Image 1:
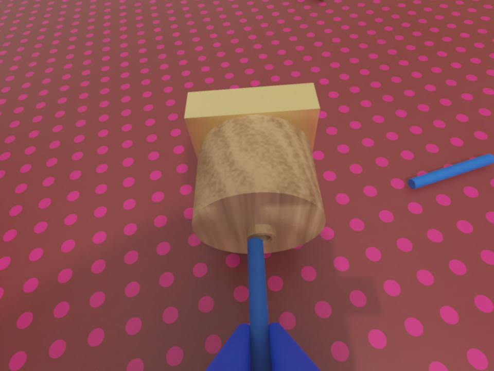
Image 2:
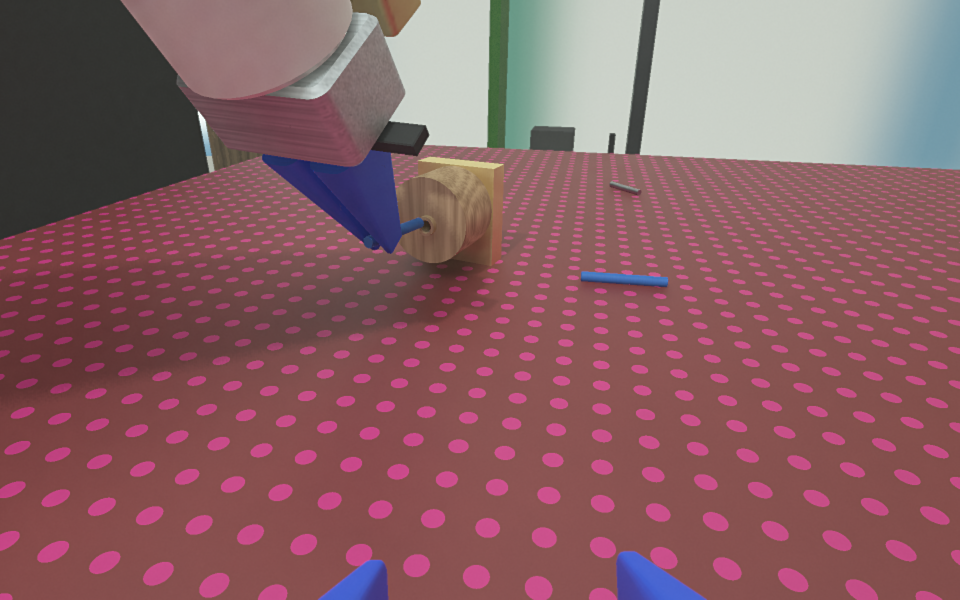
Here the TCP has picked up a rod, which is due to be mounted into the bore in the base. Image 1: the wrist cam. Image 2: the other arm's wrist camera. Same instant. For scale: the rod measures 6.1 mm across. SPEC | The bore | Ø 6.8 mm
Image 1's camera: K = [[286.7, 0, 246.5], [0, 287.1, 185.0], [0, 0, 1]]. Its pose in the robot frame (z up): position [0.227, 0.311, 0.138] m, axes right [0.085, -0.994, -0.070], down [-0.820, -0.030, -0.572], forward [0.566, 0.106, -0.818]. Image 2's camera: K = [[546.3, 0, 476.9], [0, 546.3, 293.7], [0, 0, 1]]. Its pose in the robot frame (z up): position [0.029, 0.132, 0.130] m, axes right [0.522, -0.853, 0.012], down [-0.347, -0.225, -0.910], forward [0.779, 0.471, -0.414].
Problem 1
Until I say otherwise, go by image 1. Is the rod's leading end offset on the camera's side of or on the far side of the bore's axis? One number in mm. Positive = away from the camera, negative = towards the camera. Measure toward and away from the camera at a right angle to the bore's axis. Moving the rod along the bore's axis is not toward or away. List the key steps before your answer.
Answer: Image 1: leading end at x=255, y=240, bore at x=261, y=239
Image 2: leading end at x=419, y=222, bore at x=424, y=226
Let g be the gap along the axis, d the offset away from image 1's camera, and s the offset to the right in image 1
s ≈ -2.5 mm
In image 1 it looks 0.4 mm out along the axis: 0.91 g + 0.41 d + 0.01 s = 0.4
In image 2 it looks -3.4 mm across the axis (down is positive): 0.84 d + 0.54 s = -3.4
Solving: g = 1.6 mm, d = -2.4 mm
Final answer: -2.4

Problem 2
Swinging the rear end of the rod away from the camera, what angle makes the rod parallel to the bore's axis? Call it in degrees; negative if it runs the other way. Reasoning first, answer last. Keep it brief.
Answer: Leading end at x=255, y=240
30 mm back along its center line: x=259, y=326
If it were straight, that would be at x=259, y=327
The difference has a component of 1.1 px towards the camera
At about 0.53 px/mm, that's 1.1 / 0.53 = 2.1 mm
Its rear end leans asin(2.1 / 30) = 4° that way, so its leading end points away from the camera
Final answer: 4

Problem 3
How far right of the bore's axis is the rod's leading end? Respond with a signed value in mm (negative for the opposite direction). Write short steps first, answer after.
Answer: Leading end at x=255, y=240, bore at x=261, y=239
Gap along the axis ≈ 1.6 mm
Pushed straight in, it lands at x=254, y=237
Its miss has a component of 6.6 px left
Scale that way ≈ 2.58 px/mm
Offset = 6.6 / 2.58 = 2.6 mm
Final answer: -2.6
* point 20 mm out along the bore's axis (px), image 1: x=264, y=292
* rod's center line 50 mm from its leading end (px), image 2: x=368, y=242
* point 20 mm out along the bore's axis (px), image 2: x=406, y=236
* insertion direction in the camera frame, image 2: [0.42, -0.37, 0.83]
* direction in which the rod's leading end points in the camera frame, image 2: [0.42, -0.31, 0.85]
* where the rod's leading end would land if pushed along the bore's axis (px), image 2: x=420, y=221

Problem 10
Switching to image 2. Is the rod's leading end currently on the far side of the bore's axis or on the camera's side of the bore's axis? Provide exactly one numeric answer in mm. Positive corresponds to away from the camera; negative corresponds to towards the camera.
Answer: 0.9

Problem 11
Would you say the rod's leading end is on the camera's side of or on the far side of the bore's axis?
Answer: far side
